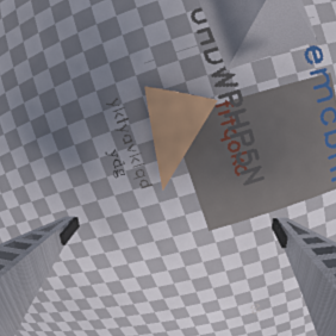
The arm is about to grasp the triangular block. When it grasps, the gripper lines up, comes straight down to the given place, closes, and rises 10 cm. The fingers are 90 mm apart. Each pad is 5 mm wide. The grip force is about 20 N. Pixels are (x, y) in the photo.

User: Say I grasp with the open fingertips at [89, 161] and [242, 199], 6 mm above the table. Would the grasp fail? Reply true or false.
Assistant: false
